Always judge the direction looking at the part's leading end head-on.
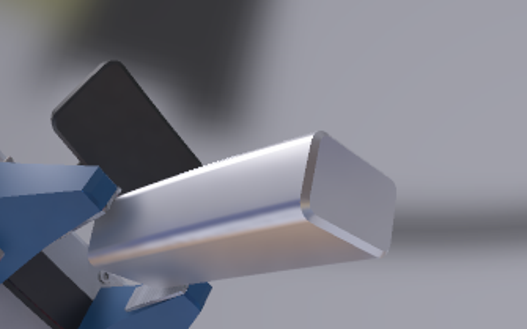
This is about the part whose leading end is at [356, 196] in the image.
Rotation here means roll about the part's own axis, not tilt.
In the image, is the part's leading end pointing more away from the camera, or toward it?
toward
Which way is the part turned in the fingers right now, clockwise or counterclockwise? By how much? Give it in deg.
counterclockwise, 23.6°
